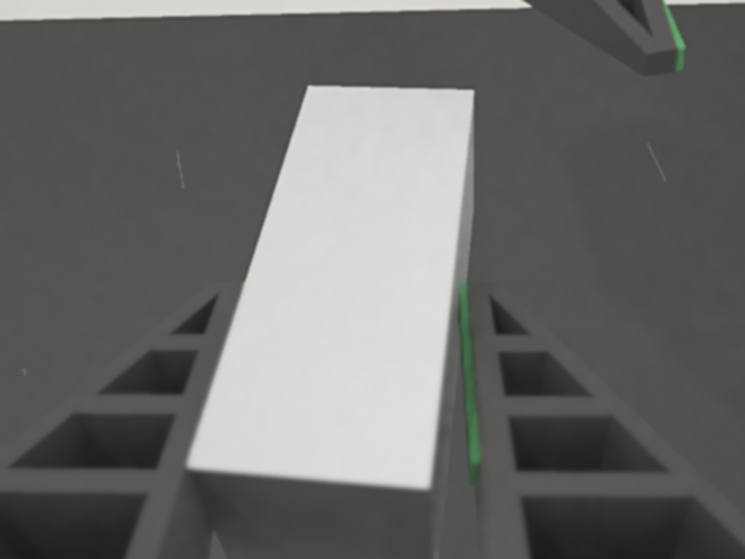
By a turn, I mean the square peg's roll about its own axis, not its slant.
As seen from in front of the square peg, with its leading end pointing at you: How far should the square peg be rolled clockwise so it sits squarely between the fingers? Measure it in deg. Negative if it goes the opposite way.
-3

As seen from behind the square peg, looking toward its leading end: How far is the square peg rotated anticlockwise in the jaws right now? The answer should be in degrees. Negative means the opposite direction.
3

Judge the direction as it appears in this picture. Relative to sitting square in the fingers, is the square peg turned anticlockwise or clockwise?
anticlockwise

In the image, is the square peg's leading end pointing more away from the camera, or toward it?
away
